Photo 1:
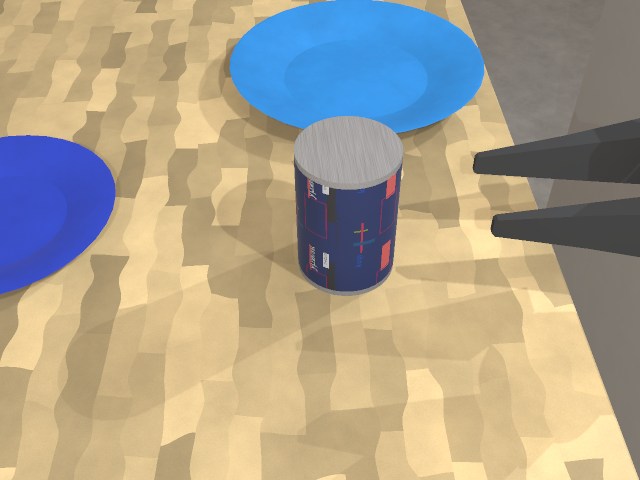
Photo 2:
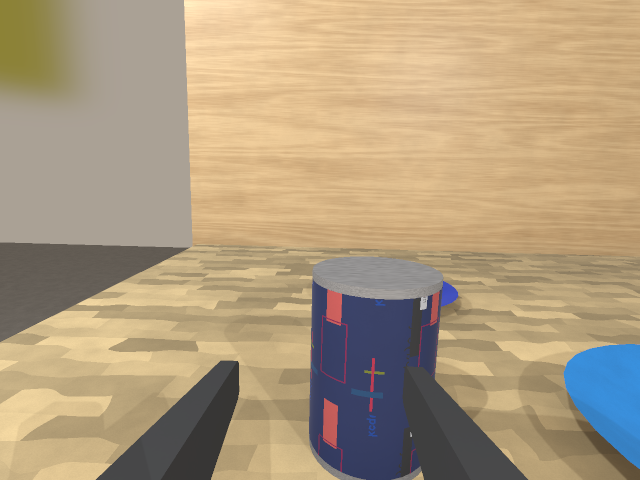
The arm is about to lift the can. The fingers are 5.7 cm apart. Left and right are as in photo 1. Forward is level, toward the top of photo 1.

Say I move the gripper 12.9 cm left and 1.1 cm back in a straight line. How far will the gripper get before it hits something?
About 5.2 cm
